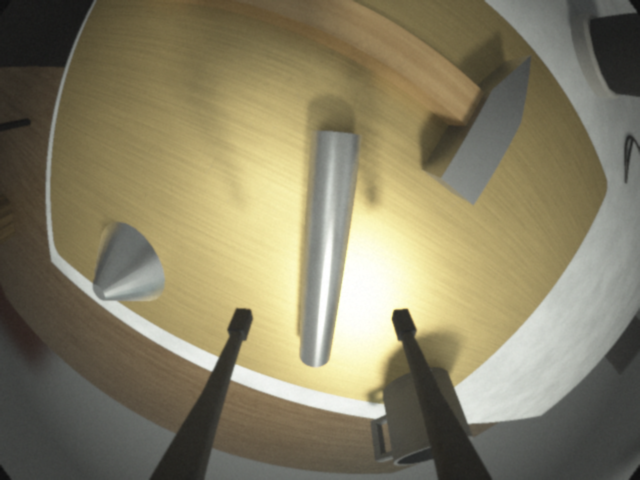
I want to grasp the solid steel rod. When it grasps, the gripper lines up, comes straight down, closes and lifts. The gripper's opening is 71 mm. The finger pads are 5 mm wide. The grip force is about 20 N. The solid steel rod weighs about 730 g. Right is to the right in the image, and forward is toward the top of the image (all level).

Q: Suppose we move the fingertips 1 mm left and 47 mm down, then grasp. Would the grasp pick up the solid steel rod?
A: Yes.
